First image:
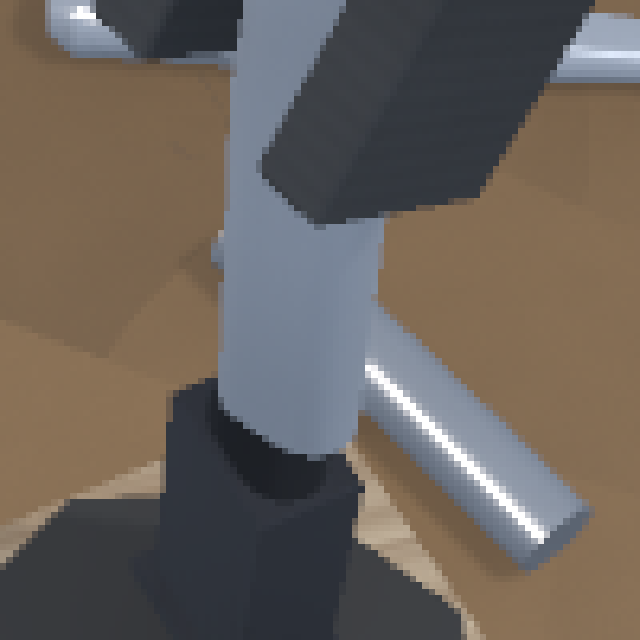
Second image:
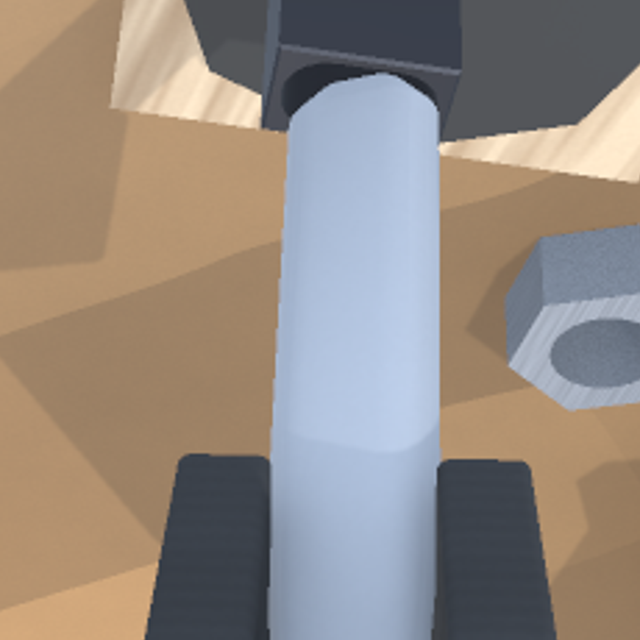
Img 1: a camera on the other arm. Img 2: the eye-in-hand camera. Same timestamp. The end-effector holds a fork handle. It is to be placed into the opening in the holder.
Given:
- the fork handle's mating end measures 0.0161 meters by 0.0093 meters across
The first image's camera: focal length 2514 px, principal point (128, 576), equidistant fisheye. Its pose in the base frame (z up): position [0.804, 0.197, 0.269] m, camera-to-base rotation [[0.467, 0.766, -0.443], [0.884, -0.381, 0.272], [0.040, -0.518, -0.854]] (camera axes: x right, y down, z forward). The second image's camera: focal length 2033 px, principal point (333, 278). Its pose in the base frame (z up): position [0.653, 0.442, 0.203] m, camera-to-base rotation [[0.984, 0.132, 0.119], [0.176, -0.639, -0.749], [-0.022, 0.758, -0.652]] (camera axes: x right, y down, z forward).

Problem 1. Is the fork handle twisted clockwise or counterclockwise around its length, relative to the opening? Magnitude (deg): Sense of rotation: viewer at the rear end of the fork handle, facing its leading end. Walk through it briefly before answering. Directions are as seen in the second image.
Across its leading end, its midline runs from (321, 103) to (407, 87)
Matched to the opening, that would run from (320, 89) to (407, 101)
So it's rolled about 28° counterclockwise
Answer: Counterclockwise, 28 deg
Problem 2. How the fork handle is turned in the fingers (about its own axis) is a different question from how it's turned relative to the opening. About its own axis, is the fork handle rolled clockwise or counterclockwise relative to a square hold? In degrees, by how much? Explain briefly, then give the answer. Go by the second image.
Across its leading end, its midline runs from (321, 103) to (407, 87)
Square in the fingers, that would run from (319, 94) to (408, 96)
So it's rolled about 18° counterclockwise
Answer: Counterclockwise, 18 deg
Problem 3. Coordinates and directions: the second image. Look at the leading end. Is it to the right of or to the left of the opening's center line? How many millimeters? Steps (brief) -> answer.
Leading end at (364, 95), opening at (359, 102)
Gap along the axis ≈ 1.1 mm
Pushed straight in, it lands at (364, 88)
Its miss has a component of 4.5 px right
Scale that way ≈ 9.28 px/mm
Offset = 4.5 / 9.28 = 0.5 mm
Answer: Right, 0.5 mm
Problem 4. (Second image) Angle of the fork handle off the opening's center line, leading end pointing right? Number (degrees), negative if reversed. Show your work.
Leading end at (364, 95)
50 mm back along its center line: (353, 494)
If it were straight, that would be at (357, 479)
The difference has a component of 3.0 px left
At about 10.93 px/mm, that's 3.0 / 10.93 = 0.3 mm
Its rear end leans asin(0.3 / 50) = 0° that way
Answer: 0
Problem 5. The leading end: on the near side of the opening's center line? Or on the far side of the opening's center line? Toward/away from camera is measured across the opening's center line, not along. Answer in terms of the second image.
Near side
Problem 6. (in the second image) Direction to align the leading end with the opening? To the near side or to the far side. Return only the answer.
Far side
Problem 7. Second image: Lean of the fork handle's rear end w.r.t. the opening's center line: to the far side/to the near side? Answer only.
Far side
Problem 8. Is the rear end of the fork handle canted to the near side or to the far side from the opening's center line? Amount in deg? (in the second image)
Far side, 3 deg
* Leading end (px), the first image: (286, 424)
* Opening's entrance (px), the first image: (267, 437)
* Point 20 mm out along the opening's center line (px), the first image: (284, 325)
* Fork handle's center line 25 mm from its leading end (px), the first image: (298, 288)
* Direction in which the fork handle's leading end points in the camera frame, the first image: [0.00, 0.50, 0.87]
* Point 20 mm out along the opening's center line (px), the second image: (356, 240)
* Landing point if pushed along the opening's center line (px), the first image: (285, 430)
